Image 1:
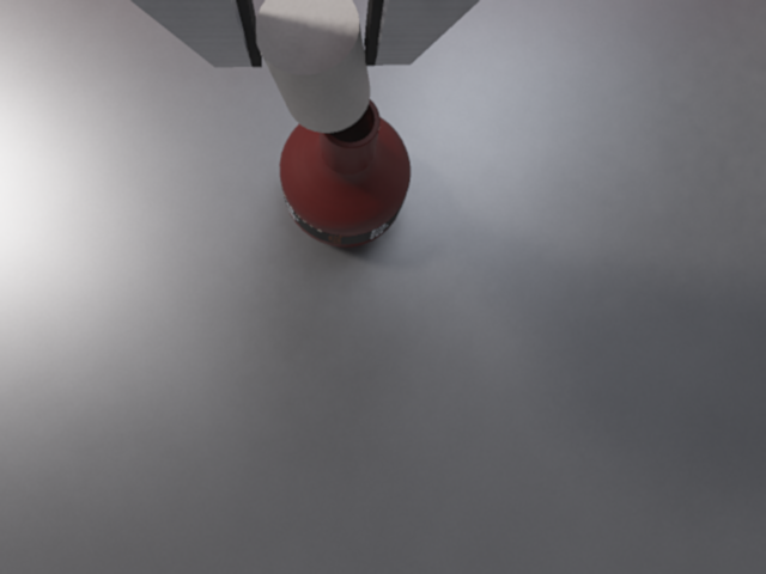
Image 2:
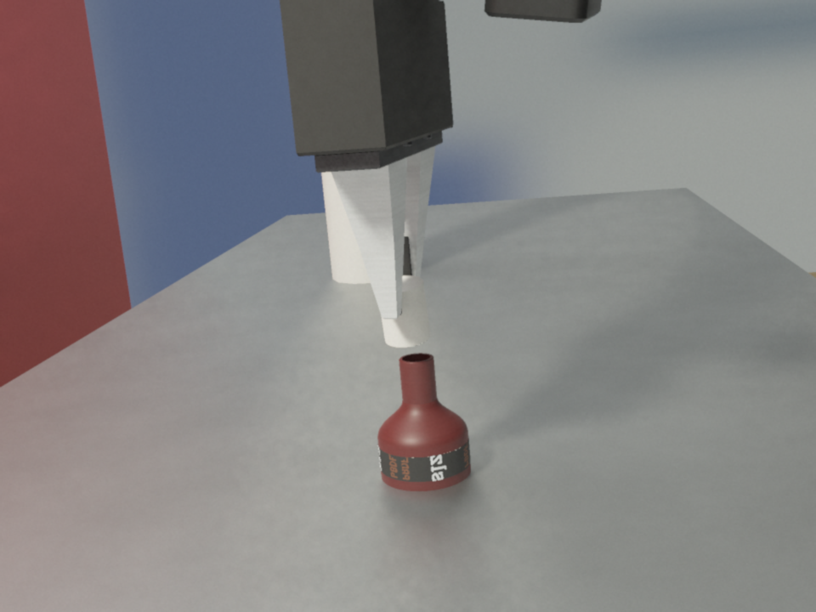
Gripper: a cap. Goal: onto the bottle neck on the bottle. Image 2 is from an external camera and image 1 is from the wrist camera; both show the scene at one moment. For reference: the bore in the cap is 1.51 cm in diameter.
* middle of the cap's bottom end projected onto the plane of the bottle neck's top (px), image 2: (410, 361)
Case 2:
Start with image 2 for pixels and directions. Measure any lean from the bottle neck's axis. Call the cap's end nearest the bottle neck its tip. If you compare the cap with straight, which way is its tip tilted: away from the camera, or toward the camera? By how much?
Away from the camera, 8 degrees
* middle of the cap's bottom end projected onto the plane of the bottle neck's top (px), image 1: (328, 113)
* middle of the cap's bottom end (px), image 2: (408, 338)
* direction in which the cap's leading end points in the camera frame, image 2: [0.14, 0.92, 0.36]
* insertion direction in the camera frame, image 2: [0.08, 0.97, 0.22]
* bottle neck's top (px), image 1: (349, 118)
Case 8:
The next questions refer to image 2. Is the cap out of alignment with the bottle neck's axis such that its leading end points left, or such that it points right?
right
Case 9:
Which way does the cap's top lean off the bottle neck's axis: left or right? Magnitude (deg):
left, 3°
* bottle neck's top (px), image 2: (416, 357)
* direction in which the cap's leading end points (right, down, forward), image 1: [0.06, 0.18, 0.98]
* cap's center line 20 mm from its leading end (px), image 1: (310, 36)
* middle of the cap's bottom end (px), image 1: (327, 92)
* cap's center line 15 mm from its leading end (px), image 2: (402, 303)
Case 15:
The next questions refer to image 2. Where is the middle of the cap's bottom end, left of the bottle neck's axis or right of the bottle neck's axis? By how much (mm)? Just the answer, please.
left, 2.6 mm
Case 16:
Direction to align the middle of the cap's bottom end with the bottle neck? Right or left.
right
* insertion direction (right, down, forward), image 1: [-0.10, 0.17, 0.98]
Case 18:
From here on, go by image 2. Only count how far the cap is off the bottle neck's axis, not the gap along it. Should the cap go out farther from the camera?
Yes
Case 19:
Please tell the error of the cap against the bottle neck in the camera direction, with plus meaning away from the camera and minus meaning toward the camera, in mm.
-4.3 mm
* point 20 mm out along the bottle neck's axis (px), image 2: (412, 309)
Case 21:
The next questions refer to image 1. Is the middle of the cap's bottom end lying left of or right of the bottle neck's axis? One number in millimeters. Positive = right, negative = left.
-4.9
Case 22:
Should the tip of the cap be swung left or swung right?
It should be swung left.
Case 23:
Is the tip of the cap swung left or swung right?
It's swung right.
